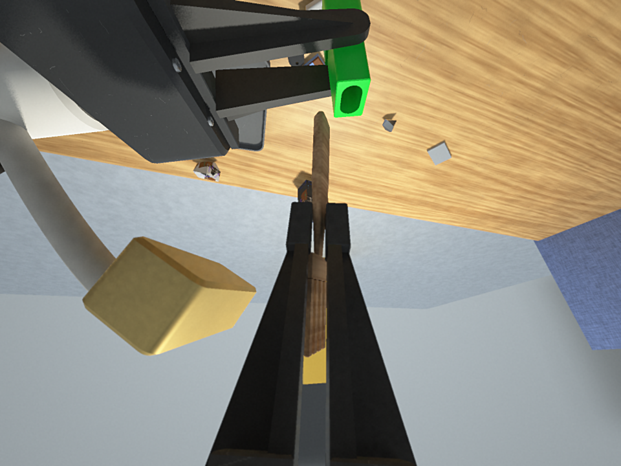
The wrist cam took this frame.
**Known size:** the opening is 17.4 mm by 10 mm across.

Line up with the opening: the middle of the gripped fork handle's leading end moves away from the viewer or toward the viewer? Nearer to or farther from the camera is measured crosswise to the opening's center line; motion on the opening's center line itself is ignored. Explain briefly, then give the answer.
Leading end at (322, 116), opening at (350, 100)
Gap along the axis ≈ 2.8 mm
Pushed straight in, it lands at (321, 111)
Its miss has a component of 5.1 px away from the viewer
Scale that way ≈ 1.5 px/mm
Offset = 5.1 / 1.5 = 3.4 mm
So: toward
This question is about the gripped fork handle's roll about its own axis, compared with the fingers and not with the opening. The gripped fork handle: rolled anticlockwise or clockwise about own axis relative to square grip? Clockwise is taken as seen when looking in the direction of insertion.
anticlockwise
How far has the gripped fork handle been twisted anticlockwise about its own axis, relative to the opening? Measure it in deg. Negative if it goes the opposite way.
20
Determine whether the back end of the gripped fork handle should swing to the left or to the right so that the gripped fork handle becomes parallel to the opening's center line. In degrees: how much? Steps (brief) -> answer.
Leading end at (322, 116)
50 mm back along its center line: (319, 209)
If it were straight, that would be at (331, 208)
The difference has a component of 11.9 px to the left
At about 2.2 px/mm, that's 11.9 / 2.2 = 5.4 mm
Its back end leans asin(5.4 / 50) = 6° that way, so its leading end points to the right
So: 6° right
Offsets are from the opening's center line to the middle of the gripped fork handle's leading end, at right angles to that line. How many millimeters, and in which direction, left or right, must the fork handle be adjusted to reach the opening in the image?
14.8 mm, right
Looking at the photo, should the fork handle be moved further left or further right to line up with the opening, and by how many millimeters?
Further right, 14.8 mm
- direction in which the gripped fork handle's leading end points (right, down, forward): [0.04, -0.97, 0.26]
